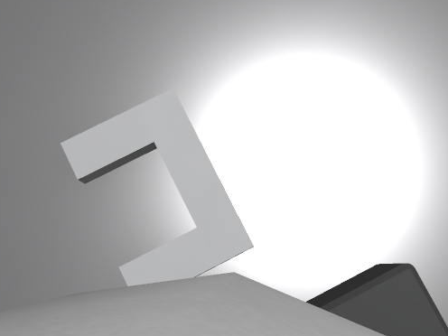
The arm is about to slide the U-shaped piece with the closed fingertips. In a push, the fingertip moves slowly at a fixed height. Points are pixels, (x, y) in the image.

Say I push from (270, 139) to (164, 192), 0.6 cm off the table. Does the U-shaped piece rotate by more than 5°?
No
